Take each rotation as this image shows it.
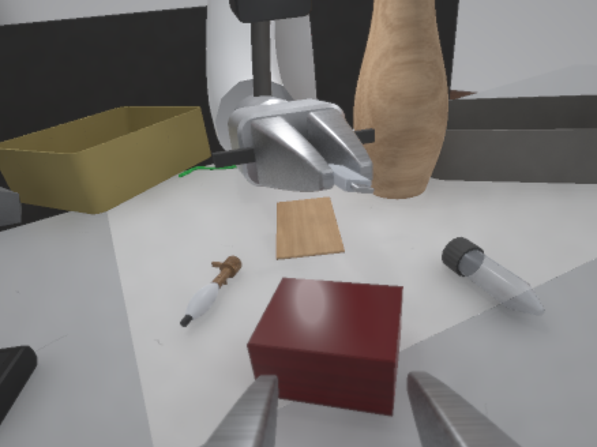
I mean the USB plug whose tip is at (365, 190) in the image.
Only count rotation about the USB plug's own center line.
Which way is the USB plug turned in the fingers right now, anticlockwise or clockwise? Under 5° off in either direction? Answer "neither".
clockwise
